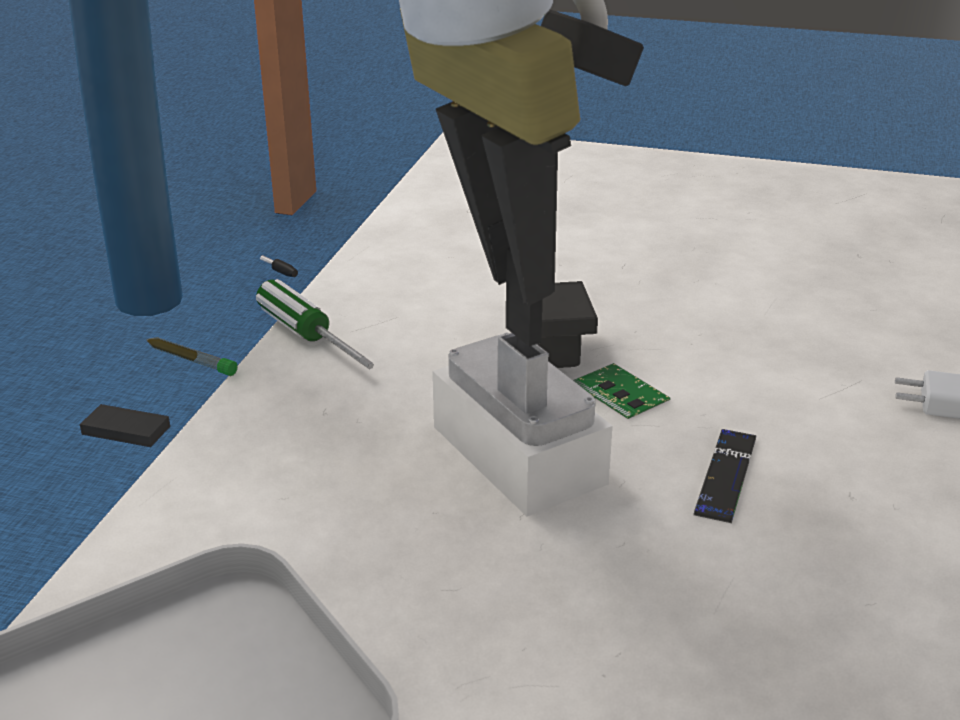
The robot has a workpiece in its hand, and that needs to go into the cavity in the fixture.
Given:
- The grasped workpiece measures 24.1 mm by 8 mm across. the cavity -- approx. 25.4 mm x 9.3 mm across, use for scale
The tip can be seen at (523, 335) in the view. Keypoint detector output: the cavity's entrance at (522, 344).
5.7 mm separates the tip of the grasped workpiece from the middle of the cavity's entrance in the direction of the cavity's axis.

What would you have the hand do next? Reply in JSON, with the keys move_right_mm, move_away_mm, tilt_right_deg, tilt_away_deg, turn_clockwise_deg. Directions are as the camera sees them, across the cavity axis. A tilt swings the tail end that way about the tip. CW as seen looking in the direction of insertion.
{"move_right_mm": 0.0, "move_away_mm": 0.1, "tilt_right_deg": 0, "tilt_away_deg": 0, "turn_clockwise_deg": 0}
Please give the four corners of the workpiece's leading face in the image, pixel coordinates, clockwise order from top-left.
(506, 328), (516, 325), (539, 343), (529, 346)
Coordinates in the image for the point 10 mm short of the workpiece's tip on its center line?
(523, 320)
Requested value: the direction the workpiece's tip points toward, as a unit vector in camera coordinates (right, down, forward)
[0.00, 0.86, 0.51]
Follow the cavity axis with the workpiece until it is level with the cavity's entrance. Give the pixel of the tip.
(522, 344)
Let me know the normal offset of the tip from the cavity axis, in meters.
0.0001
